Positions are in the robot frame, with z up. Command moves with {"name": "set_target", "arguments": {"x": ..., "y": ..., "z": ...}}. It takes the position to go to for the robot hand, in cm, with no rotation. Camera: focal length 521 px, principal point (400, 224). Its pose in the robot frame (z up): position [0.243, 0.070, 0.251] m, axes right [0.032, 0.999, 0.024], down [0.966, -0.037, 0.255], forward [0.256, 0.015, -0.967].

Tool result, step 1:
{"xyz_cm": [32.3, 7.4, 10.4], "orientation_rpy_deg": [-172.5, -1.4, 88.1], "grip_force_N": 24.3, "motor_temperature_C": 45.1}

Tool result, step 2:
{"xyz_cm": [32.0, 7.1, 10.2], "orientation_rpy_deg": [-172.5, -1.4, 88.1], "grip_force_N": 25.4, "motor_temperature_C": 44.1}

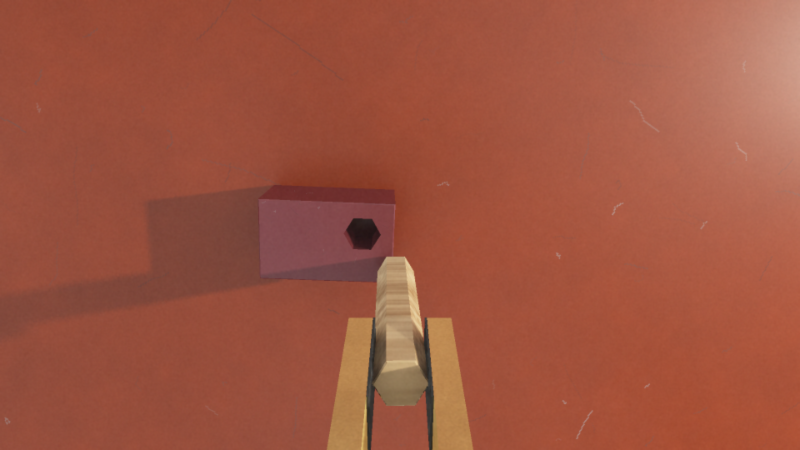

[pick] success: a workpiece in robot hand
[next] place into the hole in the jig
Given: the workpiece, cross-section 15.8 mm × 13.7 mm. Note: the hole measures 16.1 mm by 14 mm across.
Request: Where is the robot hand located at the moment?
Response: [32.0, 7.1, 10.2]
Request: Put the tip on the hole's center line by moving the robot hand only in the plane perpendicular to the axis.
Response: {"name": "set_target", "arguments": {"x": 30.3, "y": 5.7, "z": 10.2}}
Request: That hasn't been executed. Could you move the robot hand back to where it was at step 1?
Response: {"name": "set_target", "arguments": {"x": 32.3, "y": 7.4, "z": 10.4}}
